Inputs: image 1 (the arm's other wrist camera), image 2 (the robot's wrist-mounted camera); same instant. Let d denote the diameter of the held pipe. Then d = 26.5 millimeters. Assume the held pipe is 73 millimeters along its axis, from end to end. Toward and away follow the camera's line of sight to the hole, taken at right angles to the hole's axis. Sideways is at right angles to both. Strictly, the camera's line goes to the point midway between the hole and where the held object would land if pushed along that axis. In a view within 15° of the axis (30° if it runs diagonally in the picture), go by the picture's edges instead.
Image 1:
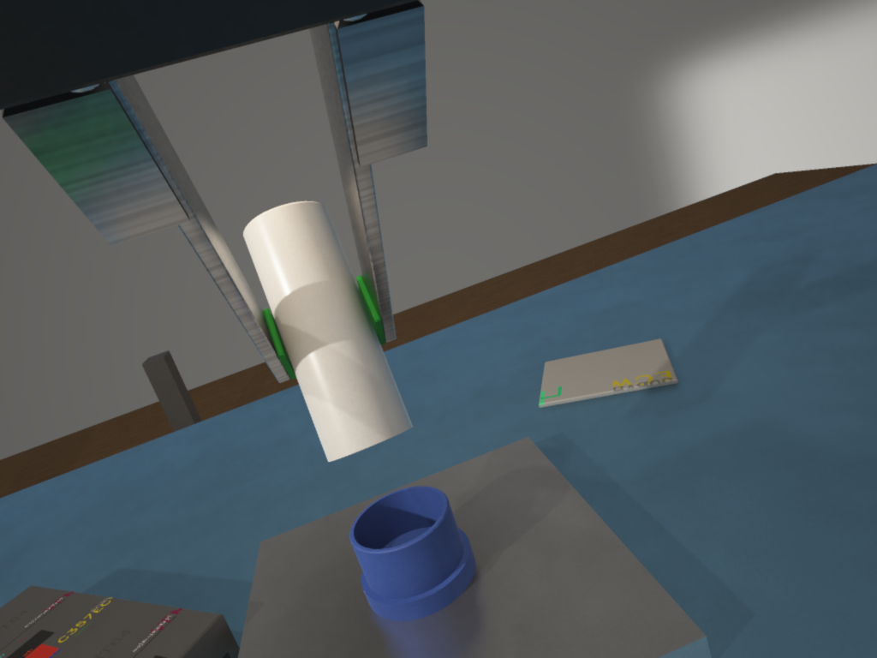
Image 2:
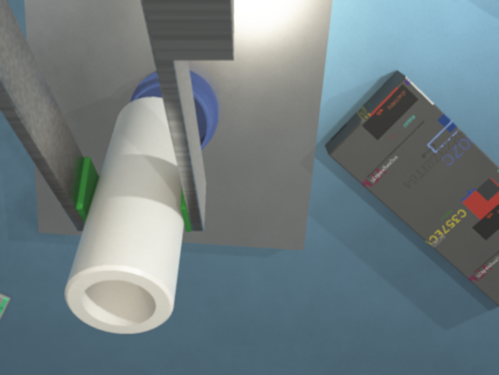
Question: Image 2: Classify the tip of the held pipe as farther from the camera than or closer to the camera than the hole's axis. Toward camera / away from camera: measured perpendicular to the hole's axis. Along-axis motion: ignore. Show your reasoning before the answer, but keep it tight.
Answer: Image 2: tip at (155, 130), hole at (168, 124)
Image 1: tip at (371, 443), hole at (398, 516)
Let g be the gap along the axis, d the offset away from image 2's camera, and s the offset to the right in image 2
s ≈ -2.6 mm
In image 2 it looks 3.8 mm out along the axis: 0.28 g + 0.96 d + 0.02 s = 3.8
In image 1 it looks 22.0 mm out along the axis: 0.86 g + 0.43 d + 0.27 s = 22.0
Solving: g = 28.6 mm, d = -4.3 mm
Answer: Closer

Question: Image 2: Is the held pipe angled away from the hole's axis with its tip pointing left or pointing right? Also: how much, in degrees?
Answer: 11 degrees left

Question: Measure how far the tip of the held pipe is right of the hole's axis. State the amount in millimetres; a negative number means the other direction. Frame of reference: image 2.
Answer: -2.6

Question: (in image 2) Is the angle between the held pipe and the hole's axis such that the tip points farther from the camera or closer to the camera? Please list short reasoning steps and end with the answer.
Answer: Tip at (155, 130)
50 mm back along its center line: (133, 237)
If it were straight, that would be at (125, 179)
The difference has a component of 51.5 px farther from the camera
At about 3.44 px/mm, that's 51.5 / 3.44 = 15.0 mm
Its rear end leans asin(15.0 / 50) = 17° that way, so its tip points closer to the camera
Answer: Closer
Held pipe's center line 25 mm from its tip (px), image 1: (340, 365)
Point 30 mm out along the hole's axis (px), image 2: (155, 146)
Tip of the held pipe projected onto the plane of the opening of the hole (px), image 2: (167, 111)
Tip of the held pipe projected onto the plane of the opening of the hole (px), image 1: (401, 524)

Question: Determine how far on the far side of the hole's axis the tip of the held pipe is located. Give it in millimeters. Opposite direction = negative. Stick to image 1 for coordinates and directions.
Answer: -5.0

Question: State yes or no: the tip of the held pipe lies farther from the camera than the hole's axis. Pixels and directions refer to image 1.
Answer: No

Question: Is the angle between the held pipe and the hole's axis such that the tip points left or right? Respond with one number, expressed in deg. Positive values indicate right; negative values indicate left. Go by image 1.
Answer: 0
